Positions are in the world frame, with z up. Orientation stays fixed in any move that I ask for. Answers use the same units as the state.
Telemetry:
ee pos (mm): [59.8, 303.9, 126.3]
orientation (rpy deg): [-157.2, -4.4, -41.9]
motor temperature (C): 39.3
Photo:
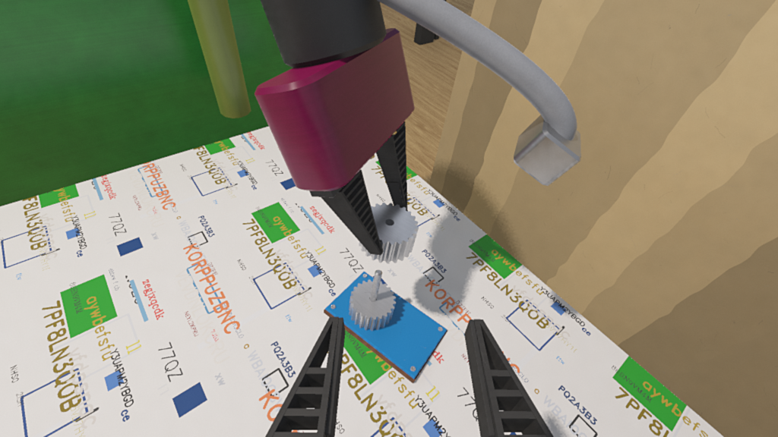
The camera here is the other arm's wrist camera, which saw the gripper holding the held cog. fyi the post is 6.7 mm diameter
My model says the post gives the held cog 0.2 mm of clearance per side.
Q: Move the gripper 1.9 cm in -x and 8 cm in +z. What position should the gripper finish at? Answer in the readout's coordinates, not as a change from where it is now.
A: [40.8, 303.9, 206.3]
